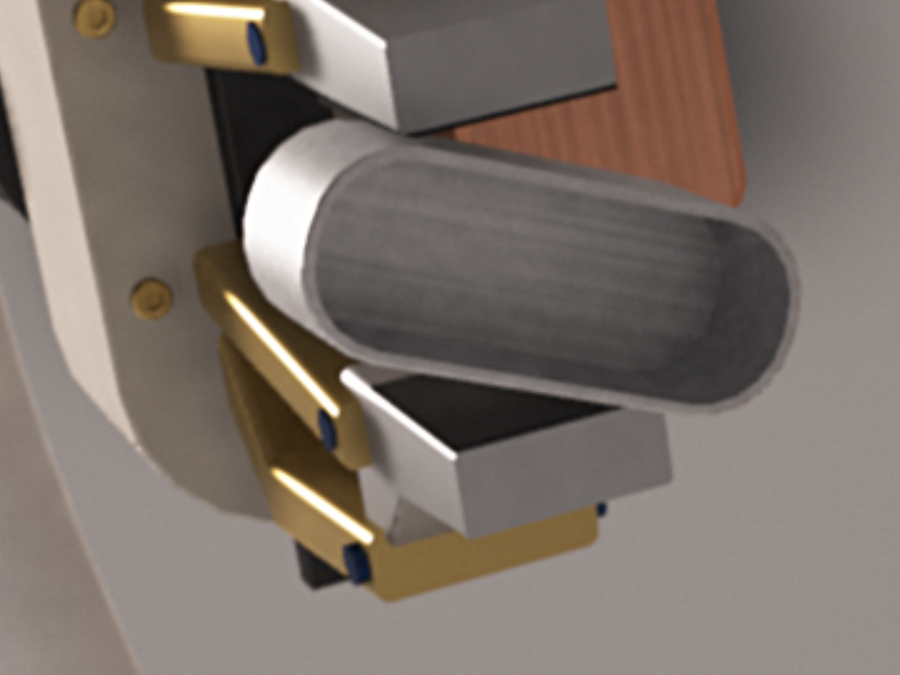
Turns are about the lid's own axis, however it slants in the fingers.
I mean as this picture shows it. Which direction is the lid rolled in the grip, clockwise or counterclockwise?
Clockwise
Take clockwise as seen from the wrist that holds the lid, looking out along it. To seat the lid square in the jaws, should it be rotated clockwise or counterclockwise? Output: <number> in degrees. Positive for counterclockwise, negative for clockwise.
-24
